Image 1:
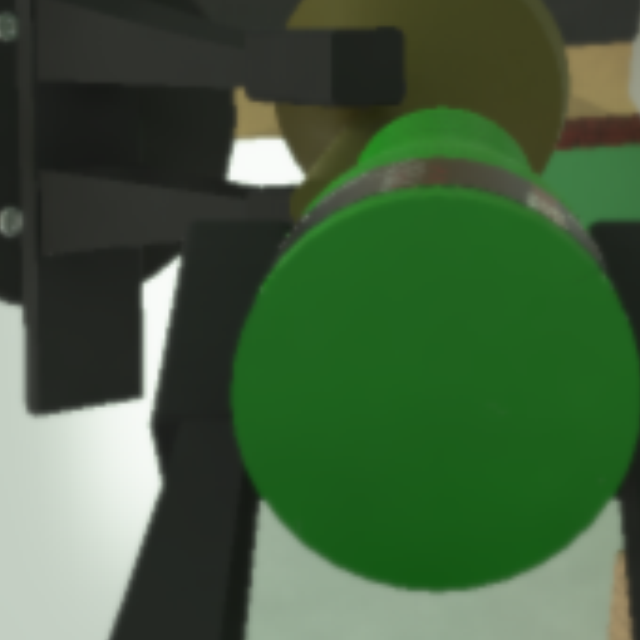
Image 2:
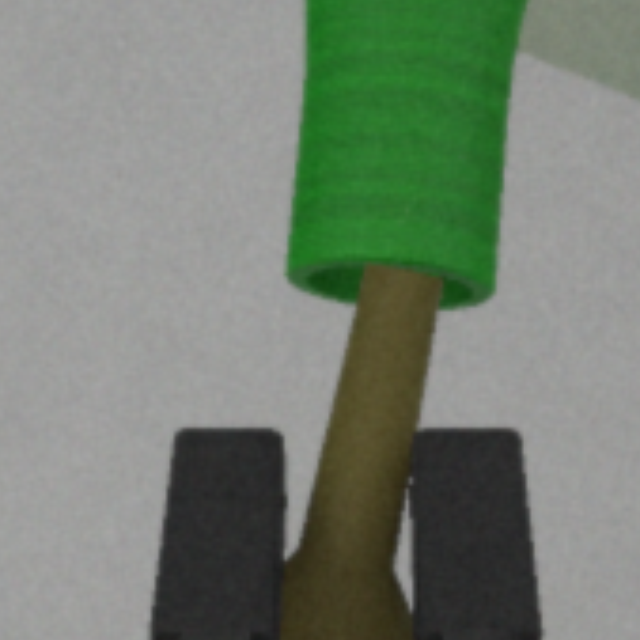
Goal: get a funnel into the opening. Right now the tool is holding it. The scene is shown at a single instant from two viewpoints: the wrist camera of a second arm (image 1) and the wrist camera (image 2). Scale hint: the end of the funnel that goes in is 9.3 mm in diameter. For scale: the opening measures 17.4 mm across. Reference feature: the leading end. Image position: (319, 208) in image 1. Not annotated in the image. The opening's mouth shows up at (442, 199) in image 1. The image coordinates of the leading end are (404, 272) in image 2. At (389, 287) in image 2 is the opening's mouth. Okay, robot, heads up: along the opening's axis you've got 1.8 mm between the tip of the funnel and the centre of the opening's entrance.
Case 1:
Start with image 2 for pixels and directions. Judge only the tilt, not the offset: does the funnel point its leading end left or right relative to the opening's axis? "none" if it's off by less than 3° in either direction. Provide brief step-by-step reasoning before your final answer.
Leading end at (404, 272)
30 mm back along its center line: (340, 586)
If it were straight, that would be at (377, 595)
The difference has a component of 37.8 px left
At about 10.91 px/mm, that's 37.8 / 10.91 = 3.5 mm
Its tail end leans asin(3.5 / 30) = 7° that way, so its leading end points right
Answer: right
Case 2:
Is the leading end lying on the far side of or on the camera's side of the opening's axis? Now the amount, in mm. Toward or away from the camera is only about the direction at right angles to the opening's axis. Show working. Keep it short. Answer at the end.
Leading end at (404, 272), opening at (389, 287)
Gap along the axis ≈ 1.8 mm
Pushed straight in, it lands at (406, 253)
Its miss has a component of 35.7 px towards the camera
Scale that way ≈ 2.44 px/mm
Offset = 35.7 / 2.44 = 14.6 mm
Answer: camera's side, 14.6 mm
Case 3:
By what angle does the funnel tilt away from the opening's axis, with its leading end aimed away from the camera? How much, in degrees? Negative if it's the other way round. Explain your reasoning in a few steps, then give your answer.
If it were straight, the funnel would be seen about 76° from end-on
It's seen about 87° from end-on
Its tail end leans 87 - 76 = 11° away from the camera, so its leading end points towards the camera
Answer: -11
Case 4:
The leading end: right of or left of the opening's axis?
right
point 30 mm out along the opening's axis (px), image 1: (444, 156)
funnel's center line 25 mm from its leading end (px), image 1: (369, 150)
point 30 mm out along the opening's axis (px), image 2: (363, 580)
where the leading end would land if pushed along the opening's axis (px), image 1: (318, 211)
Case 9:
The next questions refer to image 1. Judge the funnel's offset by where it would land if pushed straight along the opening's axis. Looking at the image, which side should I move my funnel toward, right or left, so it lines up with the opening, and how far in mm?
Right, 14.6 mm
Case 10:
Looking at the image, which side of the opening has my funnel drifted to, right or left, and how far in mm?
Left, 14.6 mm
